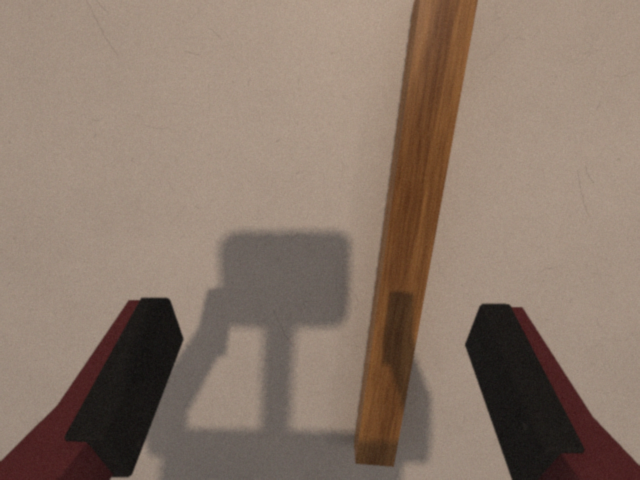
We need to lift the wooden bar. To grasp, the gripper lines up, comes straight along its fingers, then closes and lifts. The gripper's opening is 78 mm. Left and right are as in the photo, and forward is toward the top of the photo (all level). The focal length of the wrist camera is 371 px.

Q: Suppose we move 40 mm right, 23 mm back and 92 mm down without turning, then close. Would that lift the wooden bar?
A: Yes

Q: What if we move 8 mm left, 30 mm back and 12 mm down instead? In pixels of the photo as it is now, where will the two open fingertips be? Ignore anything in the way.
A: (179, 381) and (422, 386)

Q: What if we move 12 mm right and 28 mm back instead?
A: (230, 407) and (501, 413)

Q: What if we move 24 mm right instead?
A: (268, 320) and (563, 325)

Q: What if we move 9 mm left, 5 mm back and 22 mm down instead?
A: (176, 299) and (415, 303)
